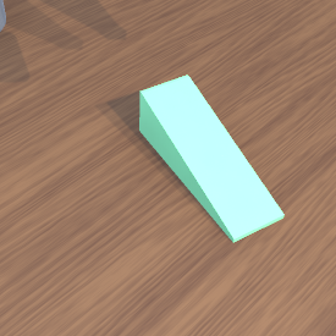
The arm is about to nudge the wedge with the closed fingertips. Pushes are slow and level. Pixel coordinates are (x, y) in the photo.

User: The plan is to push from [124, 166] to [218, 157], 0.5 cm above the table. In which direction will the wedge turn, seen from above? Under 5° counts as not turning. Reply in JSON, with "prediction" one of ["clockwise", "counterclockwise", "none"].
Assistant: {"prediction": "counterclockwise"}
